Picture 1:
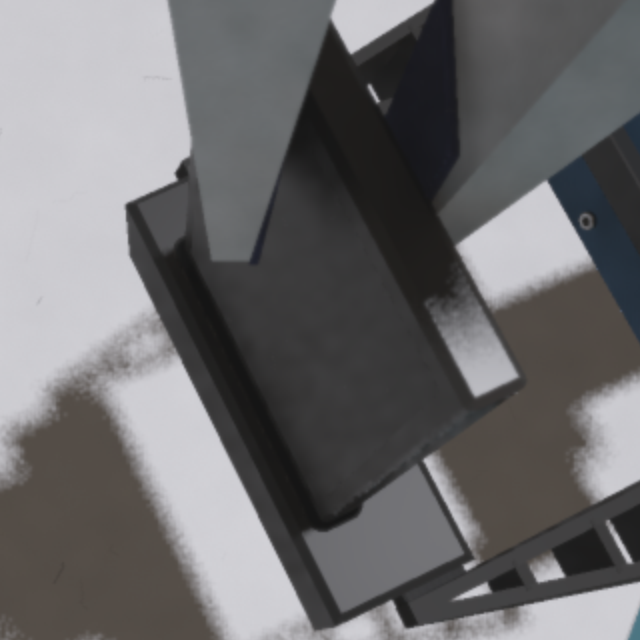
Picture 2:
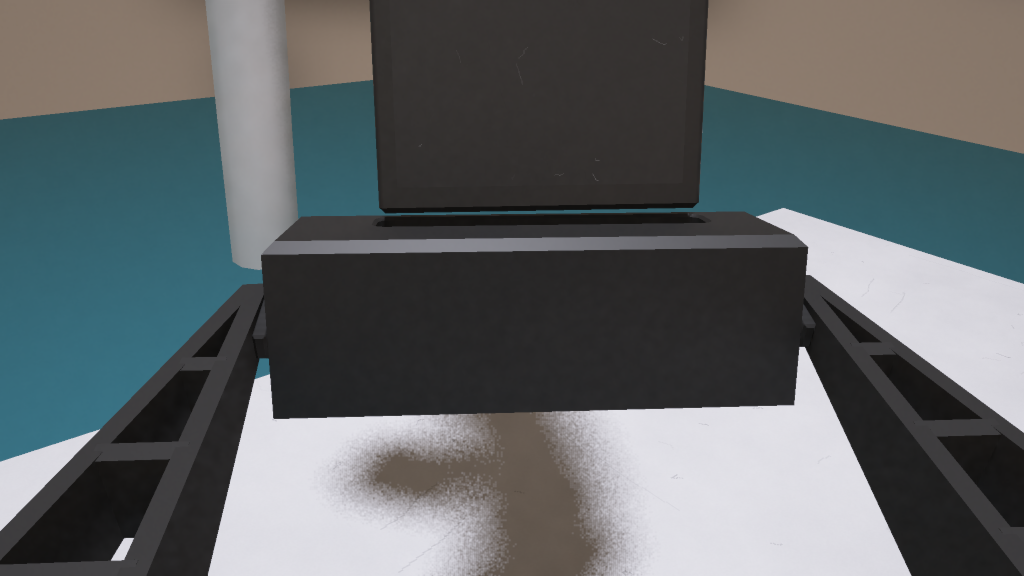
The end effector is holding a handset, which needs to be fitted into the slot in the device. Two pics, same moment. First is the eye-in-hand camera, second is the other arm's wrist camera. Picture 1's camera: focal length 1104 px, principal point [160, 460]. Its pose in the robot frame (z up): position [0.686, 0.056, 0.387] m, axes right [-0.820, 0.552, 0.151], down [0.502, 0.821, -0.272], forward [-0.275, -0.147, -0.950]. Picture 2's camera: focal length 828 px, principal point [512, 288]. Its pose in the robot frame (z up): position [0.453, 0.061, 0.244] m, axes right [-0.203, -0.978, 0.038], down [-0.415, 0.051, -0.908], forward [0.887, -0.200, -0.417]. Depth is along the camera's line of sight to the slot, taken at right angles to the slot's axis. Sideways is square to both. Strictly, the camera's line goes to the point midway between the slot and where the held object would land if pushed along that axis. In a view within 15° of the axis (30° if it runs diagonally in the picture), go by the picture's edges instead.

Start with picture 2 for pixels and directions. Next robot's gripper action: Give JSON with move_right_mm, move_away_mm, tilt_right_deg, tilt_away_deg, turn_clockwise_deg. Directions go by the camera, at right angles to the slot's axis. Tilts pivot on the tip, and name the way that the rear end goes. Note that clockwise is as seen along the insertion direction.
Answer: {"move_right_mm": 0.6, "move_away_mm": 0.0, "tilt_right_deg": 0, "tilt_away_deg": 0, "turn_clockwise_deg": 0}

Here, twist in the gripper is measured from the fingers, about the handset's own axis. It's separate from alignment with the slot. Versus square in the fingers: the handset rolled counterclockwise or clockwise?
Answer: counterclockwise
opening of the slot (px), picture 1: [265, 374]
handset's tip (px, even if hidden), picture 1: [267, 374]
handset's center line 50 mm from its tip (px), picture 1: [299, 292]
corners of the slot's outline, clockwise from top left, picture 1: [171, 244], [217, 223], [364, 510], [316, 533]
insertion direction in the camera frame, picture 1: [0.00, 0.17, 0.98]
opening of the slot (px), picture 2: [542, 219]
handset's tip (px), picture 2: [539, 208]
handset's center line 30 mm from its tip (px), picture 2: [539, 48]
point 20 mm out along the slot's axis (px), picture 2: [543, 115]
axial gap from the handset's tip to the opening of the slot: 2.2 mm
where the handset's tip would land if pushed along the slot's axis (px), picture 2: [539, 219]
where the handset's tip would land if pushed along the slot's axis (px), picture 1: [266, 377]

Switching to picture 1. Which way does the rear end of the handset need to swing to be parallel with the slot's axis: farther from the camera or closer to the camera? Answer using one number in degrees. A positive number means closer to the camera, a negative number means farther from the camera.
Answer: -0.3
